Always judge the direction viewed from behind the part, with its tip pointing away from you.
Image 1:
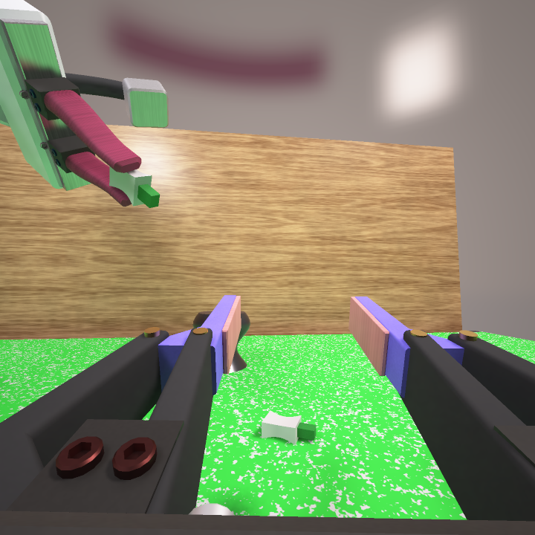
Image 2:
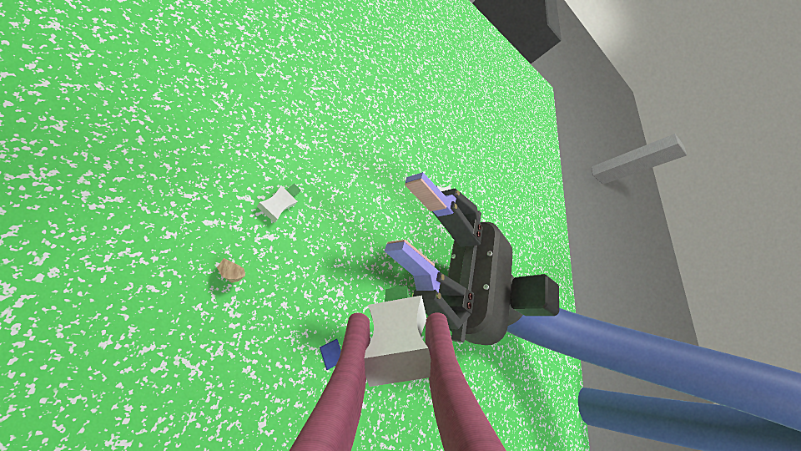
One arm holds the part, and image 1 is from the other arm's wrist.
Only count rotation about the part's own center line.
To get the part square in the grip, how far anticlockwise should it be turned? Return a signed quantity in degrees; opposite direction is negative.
-12.0
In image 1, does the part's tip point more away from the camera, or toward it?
Toward
